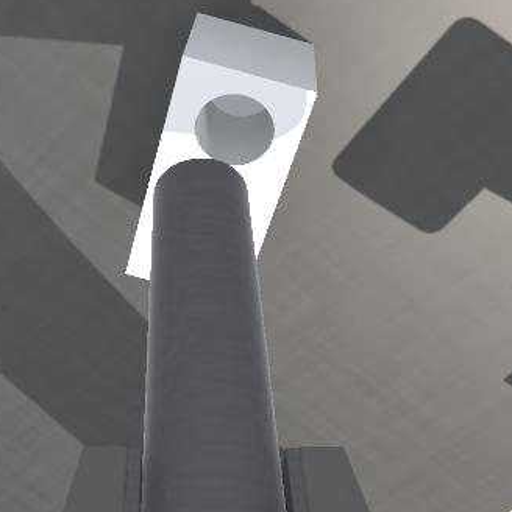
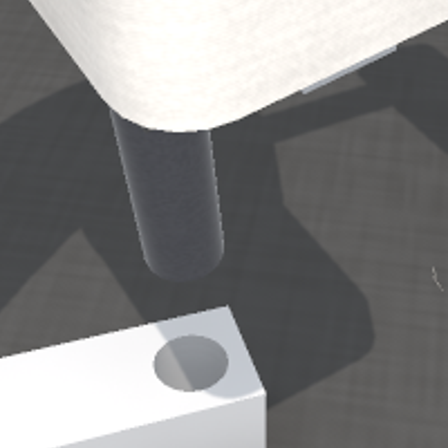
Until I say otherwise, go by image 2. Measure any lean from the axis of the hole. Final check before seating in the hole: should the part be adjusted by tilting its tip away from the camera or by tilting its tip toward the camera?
It should be adjusted by tilting its tip 10.4° toward the camera.
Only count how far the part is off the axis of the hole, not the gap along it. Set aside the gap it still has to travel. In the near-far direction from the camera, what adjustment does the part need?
Move it nearer the camera.
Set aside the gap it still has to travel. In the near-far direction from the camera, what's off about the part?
It's too far from the camera.
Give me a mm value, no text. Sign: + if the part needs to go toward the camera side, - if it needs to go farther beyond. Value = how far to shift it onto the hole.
5
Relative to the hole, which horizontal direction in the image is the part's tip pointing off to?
Right
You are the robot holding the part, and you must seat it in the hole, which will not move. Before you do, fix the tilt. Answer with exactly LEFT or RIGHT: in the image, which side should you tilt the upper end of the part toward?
RIGHT
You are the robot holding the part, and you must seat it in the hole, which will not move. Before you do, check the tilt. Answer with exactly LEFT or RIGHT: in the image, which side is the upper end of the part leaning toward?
LEFT
